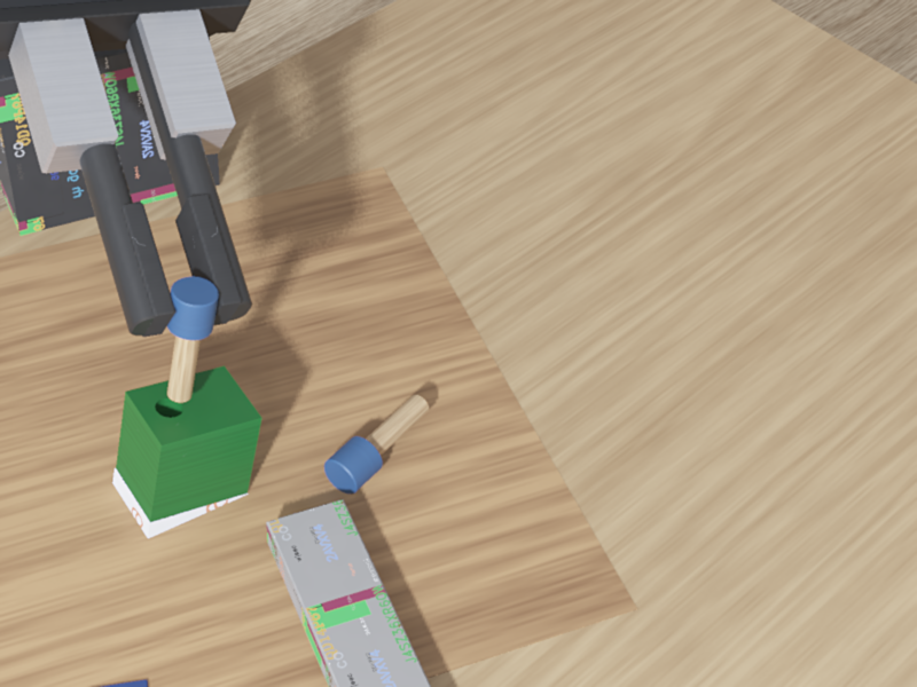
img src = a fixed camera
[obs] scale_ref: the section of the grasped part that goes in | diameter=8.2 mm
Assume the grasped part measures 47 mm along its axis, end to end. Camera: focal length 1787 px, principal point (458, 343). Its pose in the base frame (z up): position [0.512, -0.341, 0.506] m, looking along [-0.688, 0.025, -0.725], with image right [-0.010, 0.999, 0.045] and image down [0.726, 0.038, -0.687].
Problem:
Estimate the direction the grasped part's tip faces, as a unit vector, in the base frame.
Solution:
[0.11, -0.16, -0.98]
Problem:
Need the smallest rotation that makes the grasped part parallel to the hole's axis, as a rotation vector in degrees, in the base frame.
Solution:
[0, 0, 0]
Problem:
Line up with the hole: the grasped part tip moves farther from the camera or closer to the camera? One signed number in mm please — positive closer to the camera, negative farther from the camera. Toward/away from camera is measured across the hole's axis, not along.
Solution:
2
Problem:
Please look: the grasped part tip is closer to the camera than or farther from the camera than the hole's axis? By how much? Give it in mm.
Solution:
farther, 2 mm
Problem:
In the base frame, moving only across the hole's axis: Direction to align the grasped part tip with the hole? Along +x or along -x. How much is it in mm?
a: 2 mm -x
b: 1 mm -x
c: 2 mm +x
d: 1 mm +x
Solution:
c
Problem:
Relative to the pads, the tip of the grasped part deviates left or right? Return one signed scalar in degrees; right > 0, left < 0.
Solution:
0
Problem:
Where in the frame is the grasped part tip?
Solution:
(179, 395)
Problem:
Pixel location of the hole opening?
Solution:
(169, 407)
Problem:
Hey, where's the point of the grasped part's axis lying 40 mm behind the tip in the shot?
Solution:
(192, 306)
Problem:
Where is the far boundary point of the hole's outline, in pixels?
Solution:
(170, 398)
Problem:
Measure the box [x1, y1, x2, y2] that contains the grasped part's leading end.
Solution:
[168, 387, 189, 402]
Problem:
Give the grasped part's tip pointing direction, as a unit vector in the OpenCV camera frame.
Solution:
[-0.21, 0.74, 0.63]
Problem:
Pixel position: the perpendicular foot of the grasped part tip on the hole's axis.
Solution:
(170, 397)
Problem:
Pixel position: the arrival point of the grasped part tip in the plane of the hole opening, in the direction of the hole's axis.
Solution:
(177, 405)
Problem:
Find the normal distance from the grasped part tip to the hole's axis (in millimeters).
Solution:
3 mm
